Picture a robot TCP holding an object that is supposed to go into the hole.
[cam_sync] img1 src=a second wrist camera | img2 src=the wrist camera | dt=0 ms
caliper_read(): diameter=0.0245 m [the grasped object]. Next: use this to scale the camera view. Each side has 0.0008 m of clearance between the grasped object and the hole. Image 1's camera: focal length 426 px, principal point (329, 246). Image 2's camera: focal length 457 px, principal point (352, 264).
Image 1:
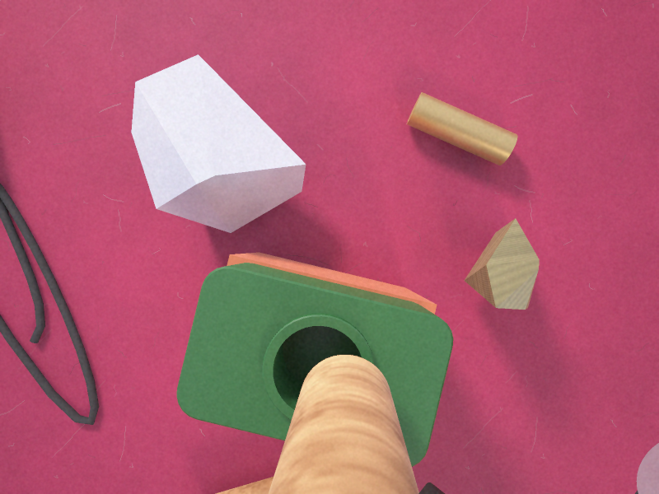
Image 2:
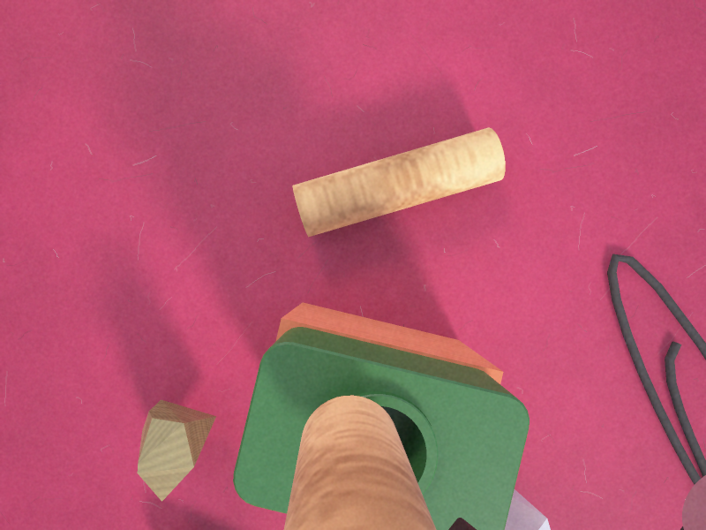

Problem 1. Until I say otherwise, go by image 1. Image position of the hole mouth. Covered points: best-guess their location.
(318, 371)

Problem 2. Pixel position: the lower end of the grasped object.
(345, 399)

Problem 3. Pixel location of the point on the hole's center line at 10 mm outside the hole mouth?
(317, 382)

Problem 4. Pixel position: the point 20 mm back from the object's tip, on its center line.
(345, 433)

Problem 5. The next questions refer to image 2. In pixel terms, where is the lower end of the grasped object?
(349, 444)

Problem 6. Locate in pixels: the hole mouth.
(377, 454)

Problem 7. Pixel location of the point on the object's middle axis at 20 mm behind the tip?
(353, 480)

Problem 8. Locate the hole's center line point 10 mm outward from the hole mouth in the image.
(380, 471)

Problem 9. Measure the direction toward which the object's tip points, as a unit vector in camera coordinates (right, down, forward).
[-0.04, 0.01, 1.00]

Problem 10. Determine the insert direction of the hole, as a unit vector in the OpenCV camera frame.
[0.00, 0.00, 1.00]

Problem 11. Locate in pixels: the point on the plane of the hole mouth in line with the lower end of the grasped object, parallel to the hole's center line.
(349, 433)

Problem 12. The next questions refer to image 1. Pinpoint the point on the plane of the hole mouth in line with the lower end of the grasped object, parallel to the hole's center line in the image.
(344, 390)

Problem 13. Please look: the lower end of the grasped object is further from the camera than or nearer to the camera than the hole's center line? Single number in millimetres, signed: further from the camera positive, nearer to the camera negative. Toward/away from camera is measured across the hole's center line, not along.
+5.7

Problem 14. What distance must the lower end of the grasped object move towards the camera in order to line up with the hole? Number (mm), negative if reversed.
+5.7

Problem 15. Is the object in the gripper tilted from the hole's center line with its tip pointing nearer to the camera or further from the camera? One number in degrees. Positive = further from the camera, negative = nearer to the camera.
-1

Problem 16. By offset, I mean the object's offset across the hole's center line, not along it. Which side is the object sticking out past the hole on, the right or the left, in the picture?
right

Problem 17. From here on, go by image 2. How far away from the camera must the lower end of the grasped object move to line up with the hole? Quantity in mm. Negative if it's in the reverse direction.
+6.1

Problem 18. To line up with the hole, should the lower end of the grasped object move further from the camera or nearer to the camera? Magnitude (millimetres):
6.1 mm further
